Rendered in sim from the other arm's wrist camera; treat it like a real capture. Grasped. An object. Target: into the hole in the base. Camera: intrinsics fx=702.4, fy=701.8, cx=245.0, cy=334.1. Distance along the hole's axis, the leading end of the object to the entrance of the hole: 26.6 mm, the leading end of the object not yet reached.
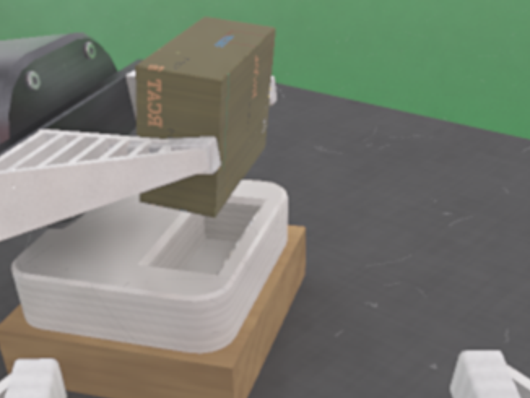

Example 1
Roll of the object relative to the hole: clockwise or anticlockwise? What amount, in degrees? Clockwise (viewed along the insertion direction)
1° anticlockwise
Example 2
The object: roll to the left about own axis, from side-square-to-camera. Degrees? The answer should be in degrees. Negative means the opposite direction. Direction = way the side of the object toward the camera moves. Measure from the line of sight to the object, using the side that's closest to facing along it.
18
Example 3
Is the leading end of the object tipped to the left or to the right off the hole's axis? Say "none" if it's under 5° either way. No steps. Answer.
left
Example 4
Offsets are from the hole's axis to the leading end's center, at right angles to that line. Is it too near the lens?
Yes
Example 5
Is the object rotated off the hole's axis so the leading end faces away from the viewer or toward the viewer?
away
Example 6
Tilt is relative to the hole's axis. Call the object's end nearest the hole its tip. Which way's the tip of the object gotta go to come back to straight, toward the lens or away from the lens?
Toward
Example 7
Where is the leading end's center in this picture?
(207, 173)
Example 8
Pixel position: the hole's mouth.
(207, 229)
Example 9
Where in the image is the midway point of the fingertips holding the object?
(247, 119)
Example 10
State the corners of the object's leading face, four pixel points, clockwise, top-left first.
(200, 136), (265, 148), (215, 219), (138, 202)
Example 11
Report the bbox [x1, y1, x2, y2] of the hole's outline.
[145, 195, 261, 271]
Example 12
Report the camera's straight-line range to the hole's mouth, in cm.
24.5 cm
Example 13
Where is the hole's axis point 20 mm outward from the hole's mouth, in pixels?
(202, 174)
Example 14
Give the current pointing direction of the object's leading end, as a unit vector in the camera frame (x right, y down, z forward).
[-0.07, 0.78, 0.62]
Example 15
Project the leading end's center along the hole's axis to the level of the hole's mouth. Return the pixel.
(213, 249)
